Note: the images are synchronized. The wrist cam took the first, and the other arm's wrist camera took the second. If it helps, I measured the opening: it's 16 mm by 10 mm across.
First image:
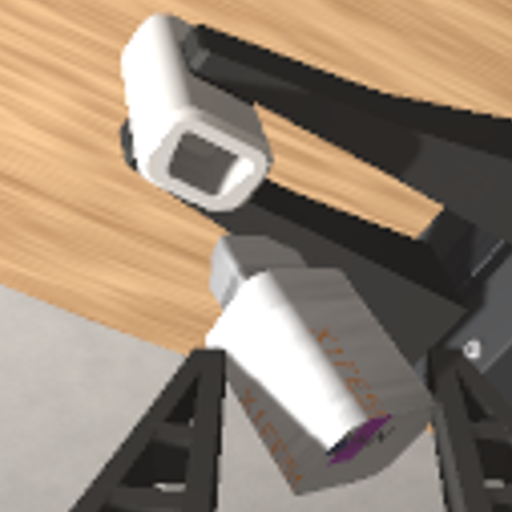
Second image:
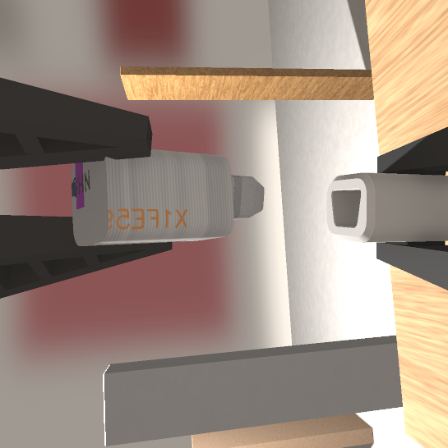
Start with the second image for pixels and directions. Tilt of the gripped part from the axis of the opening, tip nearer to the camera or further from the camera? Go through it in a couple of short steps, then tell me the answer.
If it were straight, the gripped part would be seen about 72° from end-on
It's seen about 52° from end-on
Its tail end leans 72 - 52 = 20° nearer to the camera, so its tip points further from the camera
=> further
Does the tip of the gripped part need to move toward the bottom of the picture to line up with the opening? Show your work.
Tip at (253, 200), opening at (345, 208)
Gap along the axis ≈ 26.4 mm
Pushed straight in, it lands at (344, 201)
Its miss has a component of 6.3 px toward the top of the picture
Scale that way ≈ 3.64 px/mm
Offset = 6.3 / 3.64 = 1.7 mm
=> yes
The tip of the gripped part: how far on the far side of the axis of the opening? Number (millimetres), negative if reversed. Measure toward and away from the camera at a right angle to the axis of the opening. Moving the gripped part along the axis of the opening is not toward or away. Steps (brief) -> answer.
The second image: tip at (253, 200), opening at (345, 208)
The first image: tip at (235, 248), opening at (206, 167)
Let g be the gap along the axis, d the offset away from the second image's camera, and s the offset downward in the second image
s ≈ -1.7 mm
In the second image it looks 23.2 mm out along the axis: 0.87 g + 0.48 d = 23.2
In the first image it looks 14.2 mm out along the axis: 0.58 g - 0.6 d + 0.55 s = 14.2
Solving: g = 26.5 mm, d = 0.4 mm
=> 0.4
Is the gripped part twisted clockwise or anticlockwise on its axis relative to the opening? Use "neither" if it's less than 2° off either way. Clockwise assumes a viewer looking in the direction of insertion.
anticlockwise
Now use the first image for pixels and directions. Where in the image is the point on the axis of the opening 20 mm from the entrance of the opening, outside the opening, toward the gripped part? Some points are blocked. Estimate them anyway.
(224, 232)
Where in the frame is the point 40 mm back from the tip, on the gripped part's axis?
(362, 442)
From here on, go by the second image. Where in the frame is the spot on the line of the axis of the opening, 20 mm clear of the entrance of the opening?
(276, 207)
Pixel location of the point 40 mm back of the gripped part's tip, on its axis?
(96, 197)
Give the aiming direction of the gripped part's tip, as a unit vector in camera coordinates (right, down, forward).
[0.78, 0.00, 0.63]
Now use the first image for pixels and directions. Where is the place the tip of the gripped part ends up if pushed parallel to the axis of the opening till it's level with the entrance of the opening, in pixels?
(210, 159)
